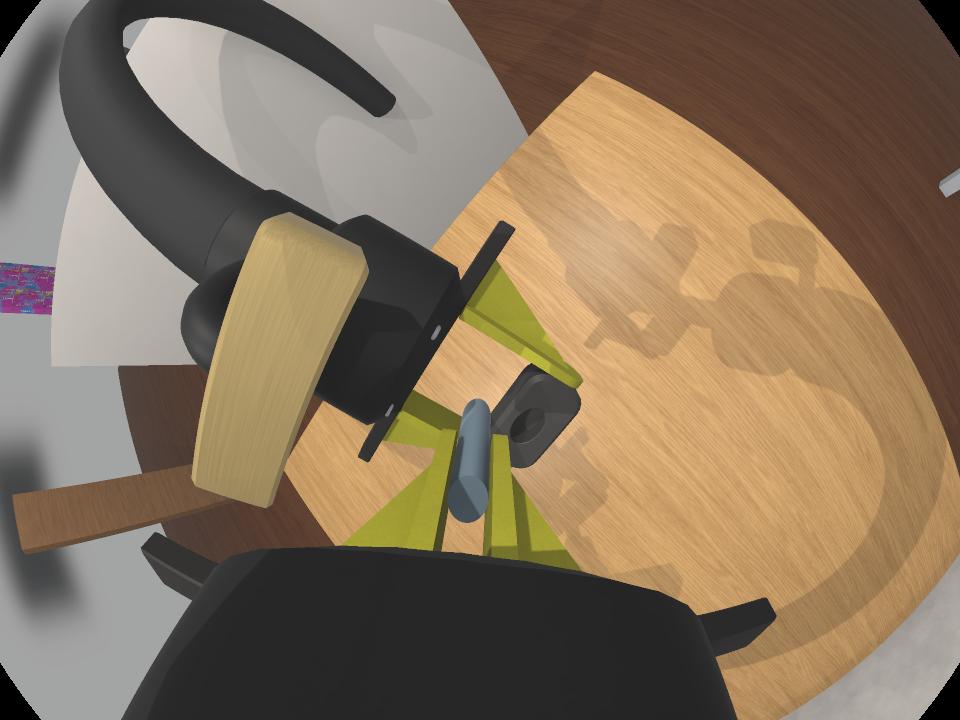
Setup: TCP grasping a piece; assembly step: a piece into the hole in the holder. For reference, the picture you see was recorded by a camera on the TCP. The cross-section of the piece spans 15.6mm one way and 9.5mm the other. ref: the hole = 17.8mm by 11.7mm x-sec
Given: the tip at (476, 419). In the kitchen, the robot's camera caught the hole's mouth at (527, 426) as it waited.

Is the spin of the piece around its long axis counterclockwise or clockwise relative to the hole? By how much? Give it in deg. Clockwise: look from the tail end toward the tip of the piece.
Counterclockwise, 27 deg
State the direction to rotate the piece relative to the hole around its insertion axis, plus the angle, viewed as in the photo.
clockwise, 27°
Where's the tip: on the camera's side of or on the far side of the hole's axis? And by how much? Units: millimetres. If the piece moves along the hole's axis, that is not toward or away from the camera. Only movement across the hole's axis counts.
Camera's side, 16 mm
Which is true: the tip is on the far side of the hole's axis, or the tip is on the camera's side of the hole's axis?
Camera's side
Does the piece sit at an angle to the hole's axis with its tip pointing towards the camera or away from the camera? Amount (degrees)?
0 deg
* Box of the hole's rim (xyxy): [510, 408, 545, 443]
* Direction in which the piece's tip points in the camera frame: [0.04, -0.34, 0.94]
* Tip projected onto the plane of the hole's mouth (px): (479, 393)
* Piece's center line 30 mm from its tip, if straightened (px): (470, 475)
